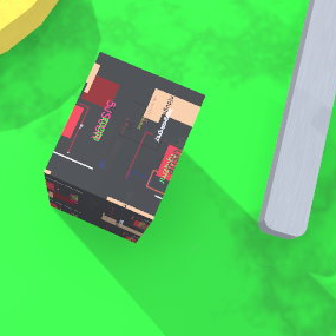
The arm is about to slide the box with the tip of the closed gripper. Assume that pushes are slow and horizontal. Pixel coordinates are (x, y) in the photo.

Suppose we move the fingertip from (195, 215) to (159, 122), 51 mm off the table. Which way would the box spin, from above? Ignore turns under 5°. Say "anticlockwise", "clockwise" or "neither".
anticlockwise

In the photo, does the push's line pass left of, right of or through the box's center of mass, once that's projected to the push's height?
Right of it

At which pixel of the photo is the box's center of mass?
(119, 156)
